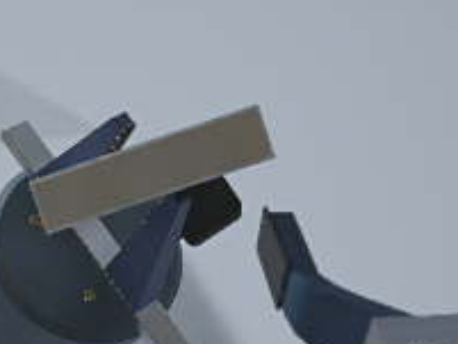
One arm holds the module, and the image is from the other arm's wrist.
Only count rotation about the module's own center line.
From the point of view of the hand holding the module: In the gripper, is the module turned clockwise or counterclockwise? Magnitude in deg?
18° counterclockwise

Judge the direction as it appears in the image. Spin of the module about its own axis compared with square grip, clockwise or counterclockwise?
Clockwise
